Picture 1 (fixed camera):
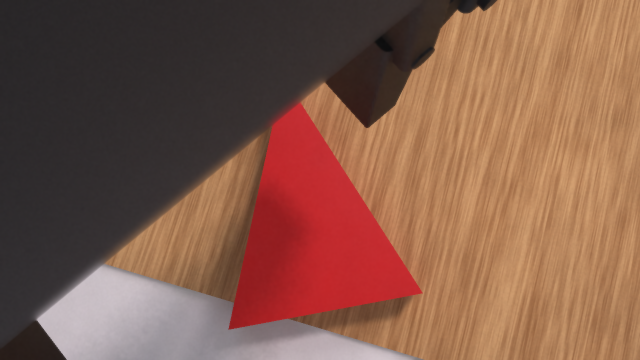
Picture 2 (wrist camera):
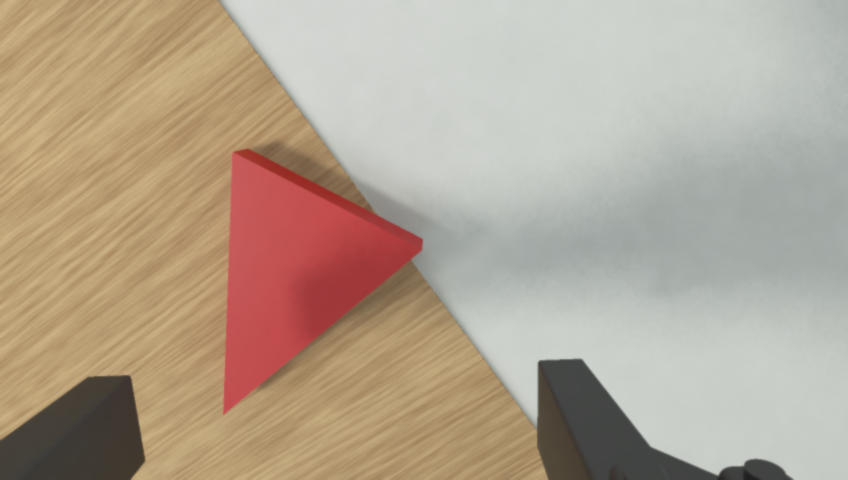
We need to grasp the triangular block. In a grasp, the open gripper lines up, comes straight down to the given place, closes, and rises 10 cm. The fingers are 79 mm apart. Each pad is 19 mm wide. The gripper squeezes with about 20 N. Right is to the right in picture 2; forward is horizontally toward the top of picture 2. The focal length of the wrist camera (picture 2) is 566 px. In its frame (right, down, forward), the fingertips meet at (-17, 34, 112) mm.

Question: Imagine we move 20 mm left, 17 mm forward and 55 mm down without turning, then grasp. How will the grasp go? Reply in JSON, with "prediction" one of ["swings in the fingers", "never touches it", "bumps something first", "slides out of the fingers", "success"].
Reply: {"prediction": "success"}
